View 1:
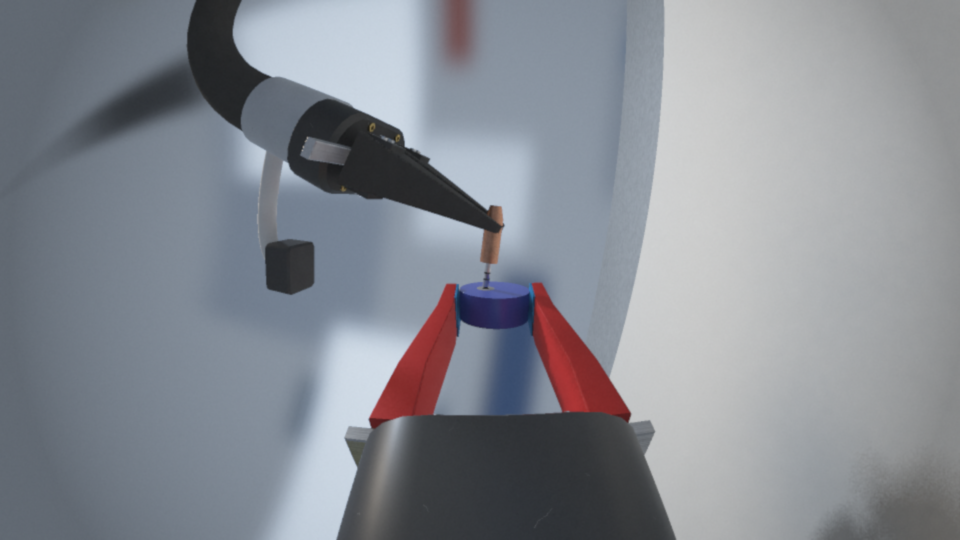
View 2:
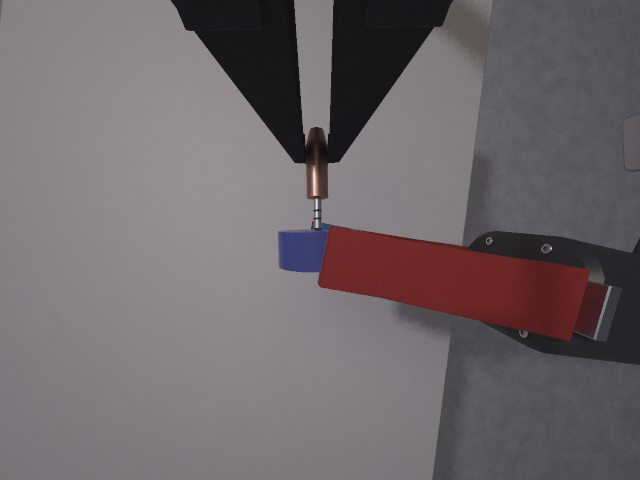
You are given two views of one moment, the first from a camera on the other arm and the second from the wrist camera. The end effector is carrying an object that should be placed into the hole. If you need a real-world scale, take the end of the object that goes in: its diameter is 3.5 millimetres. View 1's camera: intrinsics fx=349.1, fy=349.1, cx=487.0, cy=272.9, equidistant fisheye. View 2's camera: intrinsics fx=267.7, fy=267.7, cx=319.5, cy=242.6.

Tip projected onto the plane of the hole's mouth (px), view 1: (485, 288)
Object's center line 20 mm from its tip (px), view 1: (490, 250)
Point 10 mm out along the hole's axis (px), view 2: (317, 208)
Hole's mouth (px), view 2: (317, 230)
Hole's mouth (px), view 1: (485, 288)
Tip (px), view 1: (485, 287)
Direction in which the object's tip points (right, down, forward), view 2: [0.01, 1.00, -0.02]
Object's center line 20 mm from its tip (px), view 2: (317, 184)
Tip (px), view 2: (317, 229)

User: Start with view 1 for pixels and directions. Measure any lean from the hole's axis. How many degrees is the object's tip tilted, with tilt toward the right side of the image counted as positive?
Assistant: -6°

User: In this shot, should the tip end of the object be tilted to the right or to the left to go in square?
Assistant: It should be tilted to the right.
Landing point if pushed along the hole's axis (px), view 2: (317, 230)

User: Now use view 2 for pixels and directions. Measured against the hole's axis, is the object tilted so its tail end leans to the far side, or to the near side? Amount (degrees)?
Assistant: 6 degrees to the far side

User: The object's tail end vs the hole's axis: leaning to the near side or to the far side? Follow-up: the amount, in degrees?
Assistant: 6 degrees to the far side
